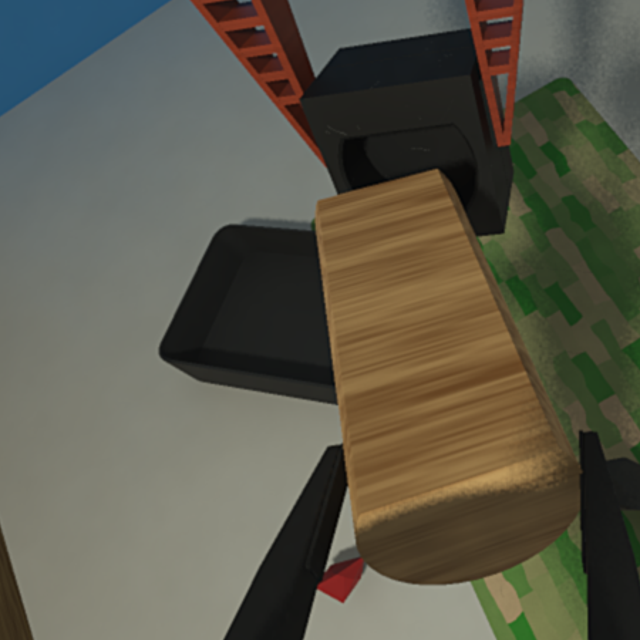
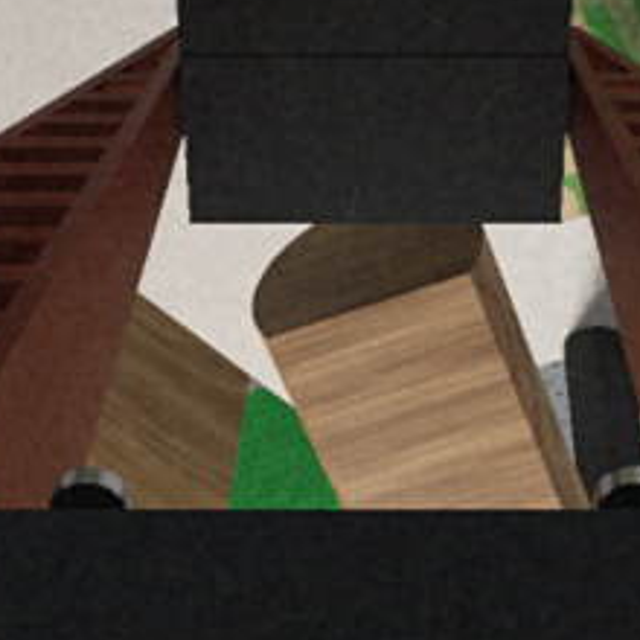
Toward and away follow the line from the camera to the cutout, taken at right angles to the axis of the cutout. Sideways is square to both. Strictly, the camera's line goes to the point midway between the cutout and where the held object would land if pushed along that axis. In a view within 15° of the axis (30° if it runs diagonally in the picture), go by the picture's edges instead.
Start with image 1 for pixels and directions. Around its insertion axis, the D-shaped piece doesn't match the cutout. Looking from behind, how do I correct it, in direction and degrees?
Counter-clockwise by 2°
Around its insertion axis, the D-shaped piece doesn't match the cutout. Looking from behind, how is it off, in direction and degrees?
Clockwise by 2°
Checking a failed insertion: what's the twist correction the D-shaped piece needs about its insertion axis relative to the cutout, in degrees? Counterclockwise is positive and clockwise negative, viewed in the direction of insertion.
2°
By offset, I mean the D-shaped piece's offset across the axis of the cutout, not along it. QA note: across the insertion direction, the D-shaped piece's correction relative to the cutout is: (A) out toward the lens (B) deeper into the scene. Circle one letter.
A
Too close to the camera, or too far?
Too far.
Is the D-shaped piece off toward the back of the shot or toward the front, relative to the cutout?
Toward the back
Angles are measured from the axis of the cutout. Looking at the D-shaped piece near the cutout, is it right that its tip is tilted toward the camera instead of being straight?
No
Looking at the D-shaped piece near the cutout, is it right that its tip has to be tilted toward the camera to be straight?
Yes
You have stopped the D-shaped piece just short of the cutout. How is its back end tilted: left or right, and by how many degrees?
Right, 17°
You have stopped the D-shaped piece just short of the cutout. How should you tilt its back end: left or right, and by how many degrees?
Left, 17°
